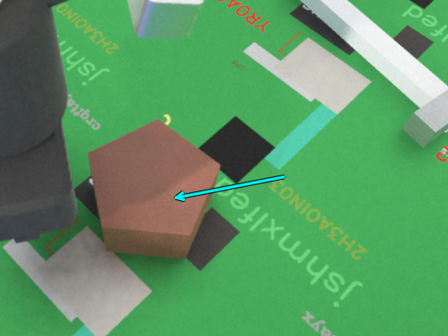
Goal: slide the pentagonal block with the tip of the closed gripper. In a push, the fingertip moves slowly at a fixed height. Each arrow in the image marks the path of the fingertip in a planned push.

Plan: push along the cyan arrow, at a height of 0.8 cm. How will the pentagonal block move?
It slides along with almost no turn.
